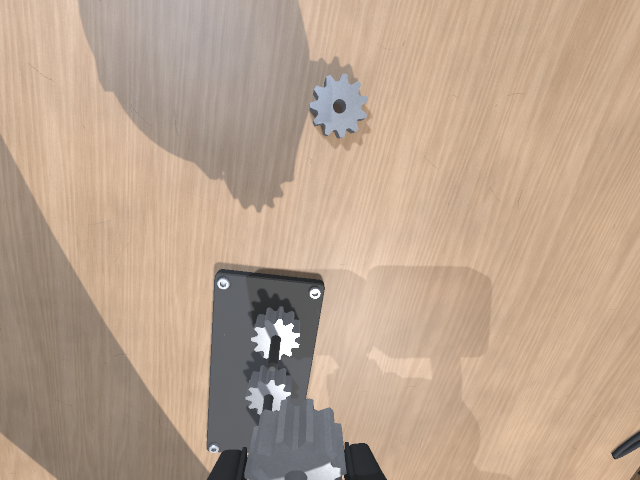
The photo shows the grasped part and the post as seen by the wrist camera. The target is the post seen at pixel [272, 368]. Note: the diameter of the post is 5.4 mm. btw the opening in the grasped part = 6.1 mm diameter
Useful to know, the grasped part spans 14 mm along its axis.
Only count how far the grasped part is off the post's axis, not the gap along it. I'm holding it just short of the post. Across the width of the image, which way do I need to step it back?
To the left.
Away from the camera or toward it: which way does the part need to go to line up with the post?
away
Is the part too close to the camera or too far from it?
Too close
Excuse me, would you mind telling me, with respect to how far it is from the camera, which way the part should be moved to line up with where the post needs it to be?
Farther from the camera
